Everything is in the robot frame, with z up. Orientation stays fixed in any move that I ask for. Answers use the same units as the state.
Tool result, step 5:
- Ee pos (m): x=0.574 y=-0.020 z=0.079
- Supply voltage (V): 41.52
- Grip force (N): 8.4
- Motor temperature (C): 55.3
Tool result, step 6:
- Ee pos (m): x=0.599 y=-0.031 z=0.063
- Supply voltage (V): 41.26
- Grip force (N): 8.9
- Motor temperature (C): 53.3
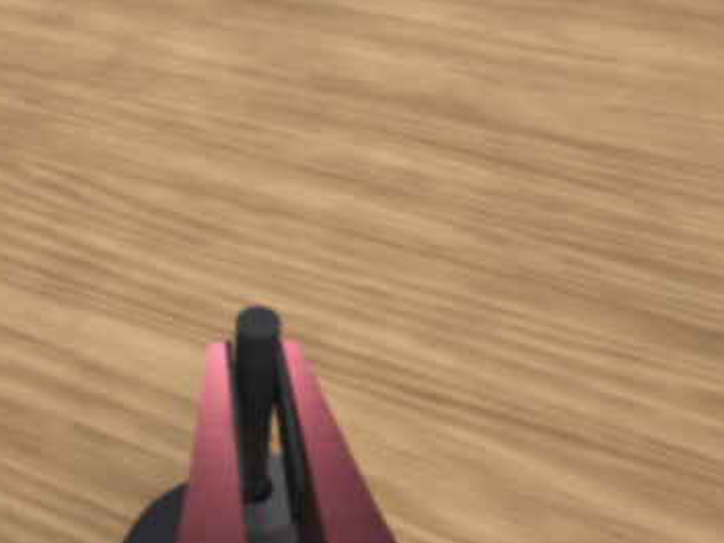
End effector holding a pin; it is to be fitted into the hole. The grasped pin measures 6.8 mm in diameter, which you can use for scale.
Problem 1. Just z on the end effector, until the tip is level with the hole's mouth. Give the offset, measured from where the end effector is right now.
x=0.000 y=0.000 z=-0.003
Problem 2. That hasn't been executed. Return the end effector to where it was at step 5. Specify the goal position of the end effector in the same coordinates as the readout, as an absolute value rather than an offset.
x=0.574 y=-0.020 z=0.079
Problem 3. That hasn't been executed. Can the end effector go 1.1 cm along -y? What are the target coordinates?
x=0.599 y=-0.042 z=0.063
